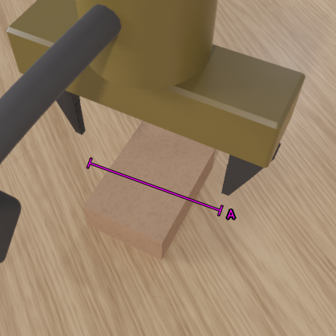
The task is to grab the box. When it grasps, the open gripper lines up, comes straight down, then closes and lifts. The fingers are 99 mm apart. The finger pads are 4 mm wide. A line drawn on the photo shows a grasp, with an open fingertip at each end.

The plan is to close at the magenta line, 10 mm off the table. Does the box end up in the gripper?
Yes
